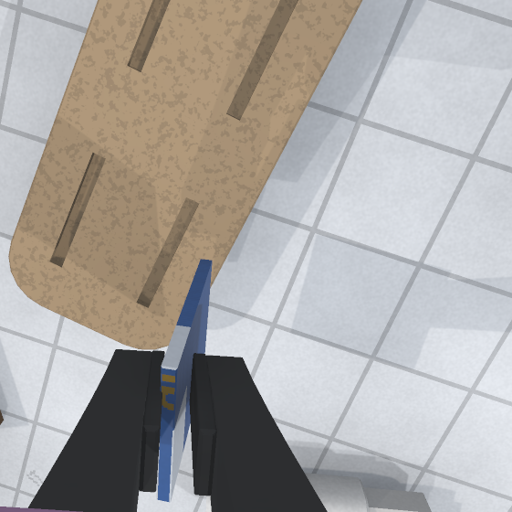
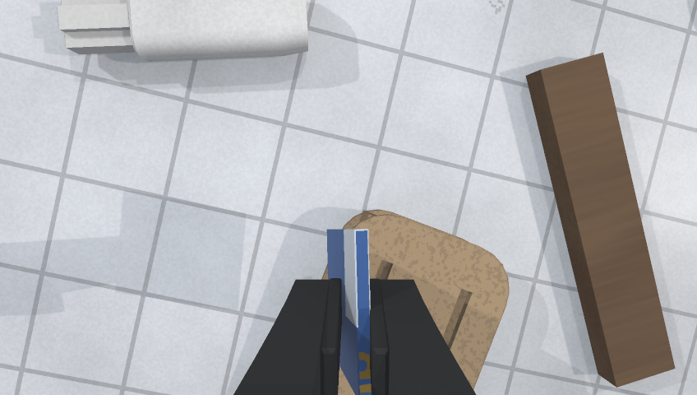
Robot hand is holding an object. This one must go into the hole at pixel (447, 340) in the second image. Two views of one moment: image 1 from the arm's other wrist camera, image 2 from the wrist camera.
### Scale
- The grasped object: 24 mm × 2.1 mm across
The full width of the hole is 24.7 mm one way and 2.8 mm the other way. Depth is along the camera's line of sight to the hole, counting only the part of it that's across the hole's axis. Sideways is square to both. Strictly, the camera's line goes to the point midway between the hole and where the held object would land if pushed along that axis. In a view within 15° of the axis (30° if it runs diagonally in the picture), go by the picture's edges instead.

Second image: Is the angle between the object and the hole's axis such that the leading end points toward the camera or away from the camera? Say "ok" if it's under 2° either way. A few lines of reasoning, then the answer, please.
Leading end at (333, 287)
30 mm back along its center line: (361, 311)
If it were straight, that would be at (344, 337)
The difference has a component of 13.1 px toward the camera
At about 6.69 px/mm, that's 13.1 / 6.69 = 2.0 mm
Its back end leans asin(2.0 / 30) = 4° that way, so its leading end points away from the camera
So: away
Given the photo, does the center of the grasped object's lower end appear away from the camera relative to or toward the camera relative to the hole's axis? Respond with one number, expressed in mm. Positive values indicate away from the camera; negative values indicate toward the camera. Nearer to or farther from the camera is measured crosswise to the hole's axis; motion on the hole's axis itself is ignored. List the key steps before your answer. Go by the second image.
The second image: leading end at (333, 287), hole at (447, 340)
The first image: leading end at (202, 316), hole at (76, 212)
Let g be the gap along the axis, d the offset away from the second image's camera, and s the offset to the right in the second image
s ≈ -15.6 mm
In the second image it looks -22.1 mm out along the axis: 0.42 g + 0.9 d + 0.14 s = -22.1
In the first image it looks -5.2 mm out along the axis: 0.37 g - 0.2 d + 0.91 s = -5.2
Solving: g = 9.9 mm, d = -26.7 mm
So: -26.7
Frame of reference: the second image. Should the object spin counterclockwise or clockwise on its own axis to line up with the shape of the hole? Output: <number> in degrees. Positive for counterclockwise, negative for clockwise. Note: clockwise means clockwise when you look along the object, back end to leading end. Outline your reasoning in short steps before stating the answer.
Across its leading end, its midline runs from (331, 229) to (334, 347)
Matched to the hole, that would run from (352, 232) to (313, 344)
So it's rolled about 21° counterclockwise
So: -21
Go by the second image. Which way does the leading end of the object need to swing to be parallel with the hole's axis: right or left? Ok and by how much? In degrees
right, 8°
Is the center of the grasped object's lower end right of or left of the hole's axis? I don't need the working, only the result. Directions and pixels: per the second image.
left
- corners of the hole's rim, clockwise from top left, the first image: (92, 152), (105, 158), (61, 267), (49, 261)
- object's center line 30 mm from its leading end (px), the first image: (169, 429)
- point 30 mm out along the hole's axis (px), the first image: (18, 260)
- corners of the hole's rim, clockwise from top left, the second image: (461, 288), (472, 292), (434, 391), (423, 387)
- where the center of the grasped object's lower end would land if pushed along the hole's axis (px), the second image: (330, 277)
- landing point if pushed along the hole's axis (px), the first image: (205, 297)
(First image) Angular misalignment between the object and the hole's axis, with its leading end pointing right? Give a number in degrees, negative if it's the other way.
1
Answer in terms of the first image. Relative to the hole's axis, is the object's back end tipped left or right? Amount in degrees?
left, 1°
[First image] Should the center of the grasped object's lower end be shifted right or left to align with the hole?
left
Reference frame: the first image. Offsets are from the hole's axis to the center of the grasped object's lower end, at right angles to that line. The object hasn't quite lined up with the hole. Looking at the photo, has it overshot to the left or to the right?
It has overshot to the right.
